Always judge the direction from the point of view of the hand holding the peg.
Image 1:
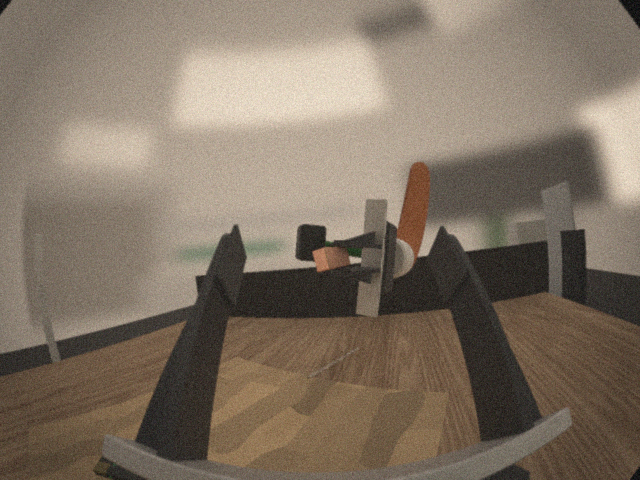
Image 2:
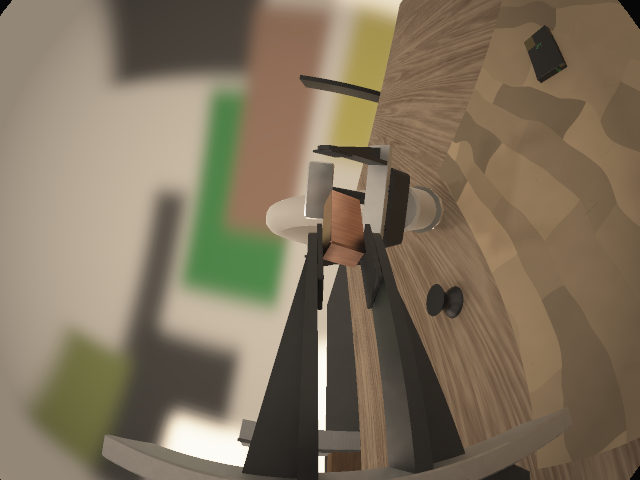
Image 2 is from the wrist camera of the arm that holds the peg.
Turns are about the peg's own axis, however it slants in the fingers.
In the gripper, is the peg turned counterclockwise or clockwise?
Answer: Clockwise
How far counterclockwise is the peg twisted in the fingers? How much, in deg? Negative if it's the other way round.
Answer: -20
